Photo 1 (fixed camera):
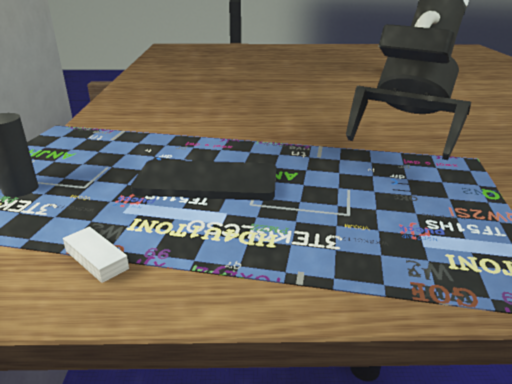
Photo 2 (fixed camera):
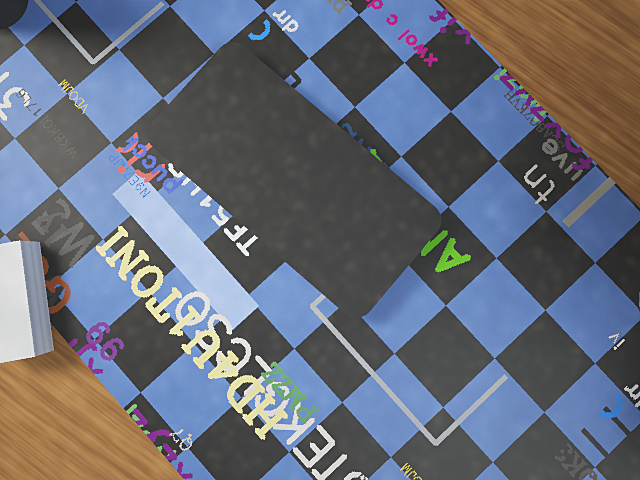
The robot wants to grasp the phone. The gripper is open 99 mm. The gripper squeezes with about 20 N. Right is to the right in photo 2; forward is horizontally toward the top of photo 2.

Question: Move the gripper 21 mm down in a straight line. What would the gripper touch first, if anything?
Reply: Nothing
